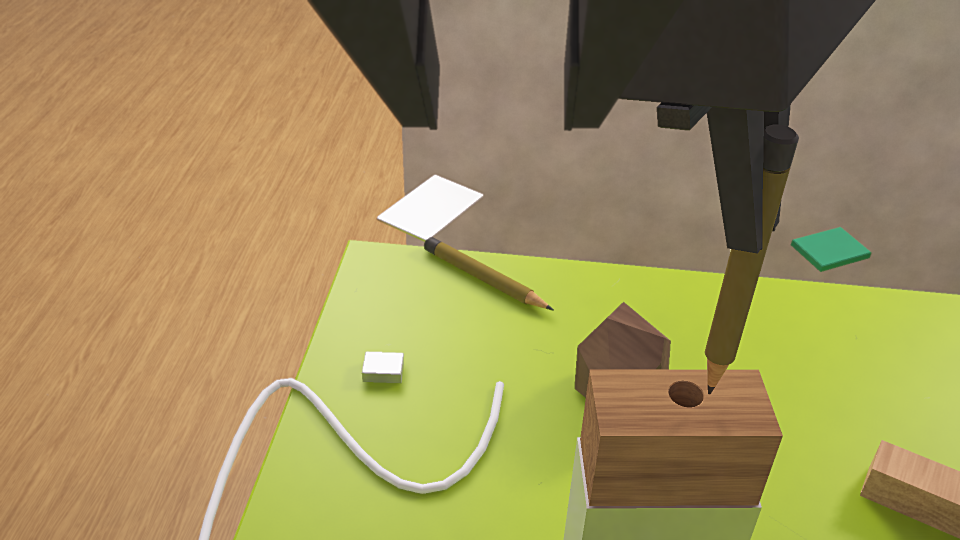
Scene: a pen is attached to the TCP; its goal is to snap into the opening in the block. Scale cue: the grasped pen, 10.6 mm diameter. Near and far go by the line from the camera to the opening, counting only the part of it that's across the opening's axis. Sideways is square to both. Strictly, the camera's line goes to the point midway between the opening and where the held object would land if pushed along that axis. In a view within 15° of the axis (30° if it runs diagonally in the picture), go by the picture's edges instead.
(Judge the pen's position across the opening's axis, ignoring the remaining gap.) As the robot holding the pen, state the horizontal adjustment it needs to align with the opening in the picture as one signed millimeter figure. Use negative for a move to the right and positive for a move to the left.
+7.9 mm
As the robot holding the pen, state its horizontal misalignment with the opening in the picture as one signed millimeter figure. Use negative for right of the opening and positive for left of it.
-7.9 mm
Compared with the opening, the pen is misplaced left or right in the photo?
Right
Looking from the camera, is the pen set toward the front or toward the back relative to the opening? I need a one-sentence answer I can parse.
It is set toward the front.
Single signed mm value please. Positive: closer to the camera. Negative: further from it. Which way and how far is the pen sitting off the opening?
2.0
